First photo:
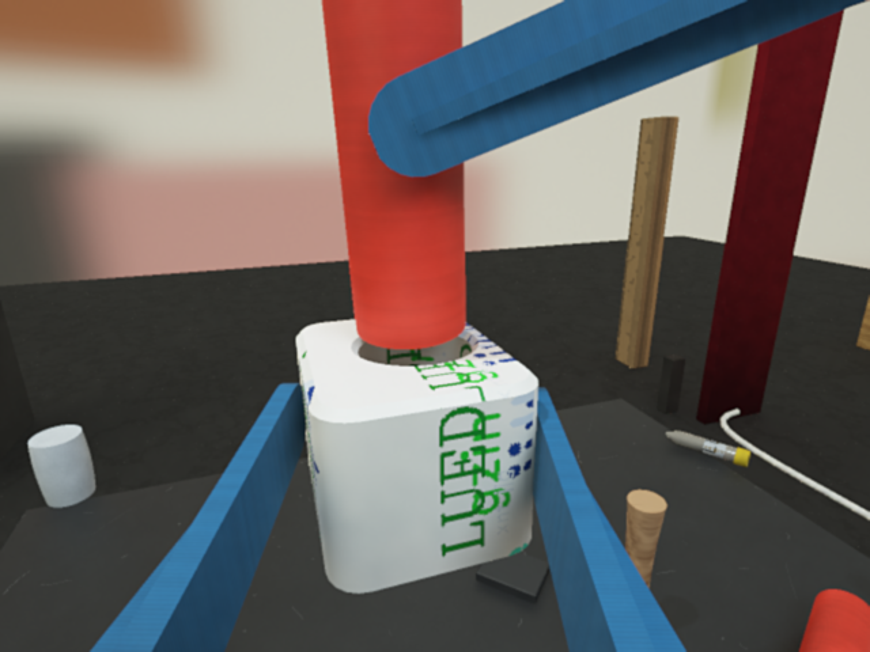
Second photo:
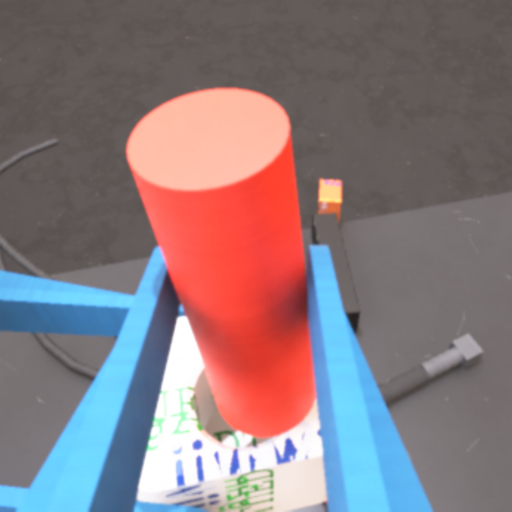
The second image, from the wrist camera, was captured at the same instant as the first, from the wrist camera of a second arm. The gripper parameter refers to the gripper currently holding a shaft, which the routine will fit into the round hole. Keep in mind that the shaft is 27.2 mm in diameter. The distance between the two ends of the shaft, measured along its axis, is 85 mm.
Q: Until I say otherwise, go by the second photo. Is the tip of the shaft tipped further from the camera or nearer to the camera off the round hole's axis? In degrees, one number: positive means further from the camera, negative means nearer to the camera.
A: -2

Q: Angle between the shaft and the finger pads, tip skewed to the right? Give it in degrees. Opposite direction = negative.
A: 7

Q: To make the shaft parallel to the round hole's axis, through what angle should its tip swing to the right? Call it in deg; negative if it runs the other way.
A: -6
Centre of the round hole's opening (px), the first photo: (415, 342)
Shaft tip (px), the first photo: (411, 324)
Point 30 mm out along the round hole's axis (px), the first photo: (410, 215)
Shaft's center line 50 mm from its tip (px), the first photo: (398, 107)
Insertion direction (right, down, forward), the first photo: [0.02, 0.95, 0.30]
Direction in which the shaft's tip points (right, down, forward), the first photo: [0.03, 0.91, 0.41]
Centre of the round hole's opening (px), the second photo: (243, 391)
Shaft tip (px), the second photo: (266, 384)
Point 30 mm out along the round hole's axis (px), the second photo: (240, 330)
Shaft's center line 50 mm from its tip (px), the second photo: (238, 265)
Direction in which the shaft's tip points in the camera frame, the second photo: [0.10, 0.76, 0.64]
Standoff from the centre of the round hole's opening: 2.7 mm
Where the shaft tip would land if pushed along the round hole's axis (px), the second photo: (266, 389)
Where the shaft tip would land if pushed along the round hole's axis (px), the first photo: (411, 335)

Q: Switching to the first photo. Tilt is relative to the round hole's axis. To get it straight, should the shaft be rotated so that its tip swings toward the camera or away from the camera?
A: Toward the camera

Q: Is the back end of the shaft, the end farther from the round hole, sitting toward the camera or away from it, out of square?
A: Toward the camera
